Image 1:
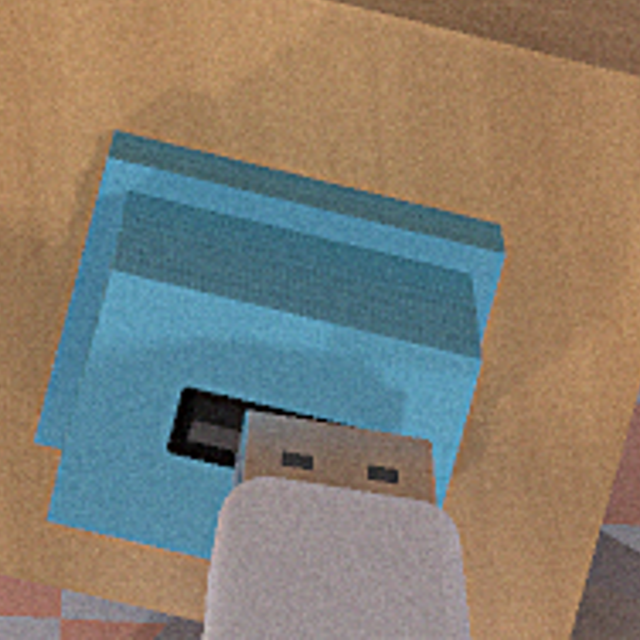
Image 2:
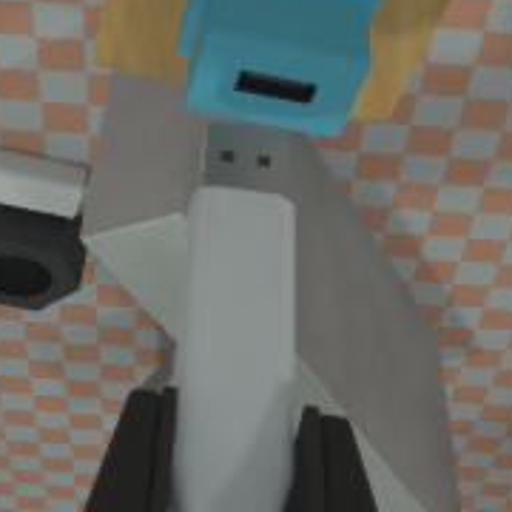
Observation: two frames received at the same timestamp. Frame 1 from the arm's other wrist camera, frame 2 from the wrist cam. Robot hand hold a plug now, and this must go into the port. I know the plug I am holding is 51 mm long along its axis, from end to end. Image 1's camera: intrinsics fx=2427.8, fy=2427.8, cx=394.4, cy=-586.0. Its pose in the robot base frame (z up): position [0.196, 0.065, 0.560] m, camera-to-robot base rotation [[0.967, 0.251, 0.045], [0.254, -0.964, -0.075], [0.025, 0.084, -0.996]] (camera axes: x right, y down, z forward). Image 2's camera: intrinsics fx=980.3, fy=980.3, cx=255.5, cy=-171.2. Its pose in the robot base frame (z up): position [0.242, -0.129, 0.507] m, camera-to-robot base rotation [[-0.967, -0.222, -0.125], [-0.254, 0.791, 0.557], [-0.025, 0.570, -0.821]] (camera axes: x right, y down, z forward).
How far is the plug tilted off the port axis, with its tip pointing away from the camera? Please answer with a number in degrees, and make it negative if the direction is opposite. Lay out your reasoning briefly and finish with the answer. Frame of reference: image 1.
If it were straight, the plug would be seen about 28° from end-on
It's seen about 27° from end-on
Its rear end leans 28 - 27 = 1° closer to the camera, so its tip points farther from the camera
Answer: 1

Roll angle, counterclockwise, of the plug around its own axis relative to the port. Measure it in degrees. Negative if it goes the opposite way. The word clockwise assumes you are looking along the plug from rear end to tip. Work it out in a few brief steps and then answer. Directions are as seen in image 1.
Across its tip, its midline runs from (239, 442) to (426, 472)
Matched to the port, that would run from (240, 435) to (424, 479)
So it's rolled about 4° counterclockwise
Answer: 4

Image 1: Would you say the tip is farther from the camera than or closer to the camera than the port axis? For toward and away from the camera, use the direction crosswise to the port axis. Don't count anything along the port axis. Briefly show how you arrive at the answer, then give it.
Image 1: tip at (332, 457), port at (264, 440)
Image 2: tip at (244, 135), port at (275, 87)
Let g be the gap along the axis, d the offset away from image 1's camera, and s the offset to the right in image 1
s ≈ 4.5 mm
In image 1 it looks 0.8 mm out along the axis: 0.47 g + 0.88 d - 0.02 s = 0.8
In image 2 it looks 6.9 mm out along the axis: 0.76 g - 0.65 d - 0.02 s = 6.9
Solving: g = 6.9 mm, d = -2.7 mm
Answer: closer
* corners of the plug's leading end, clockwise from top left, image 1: (245, 407), (432, 437), (419, 506), (232, 476)
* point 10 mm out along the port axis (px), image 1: (259, 522)
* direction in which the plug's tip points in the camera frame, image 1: [-0.03, -0.06, 1.00]
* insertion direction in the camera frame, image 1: [-0.02, -0.08, 1.00]
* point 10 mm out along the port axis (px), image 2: (275, 141)
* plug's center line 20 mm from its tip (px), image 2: (238, 261)
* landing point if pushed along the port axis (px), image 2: (246, 97)
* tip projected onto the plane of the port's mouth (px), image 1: (332, 403)

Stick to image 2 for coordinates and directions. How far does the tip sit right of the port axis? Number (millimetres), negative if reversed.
-4.5

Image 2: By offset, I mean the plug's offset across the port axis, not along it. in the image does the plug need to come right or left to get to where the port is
right

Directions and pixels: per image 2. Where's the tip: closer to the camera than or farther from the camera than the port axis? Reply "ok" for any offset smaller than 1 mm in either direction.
farther

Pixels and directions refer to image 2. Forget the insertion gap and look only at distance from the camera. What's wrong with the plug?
Too far from the camera.
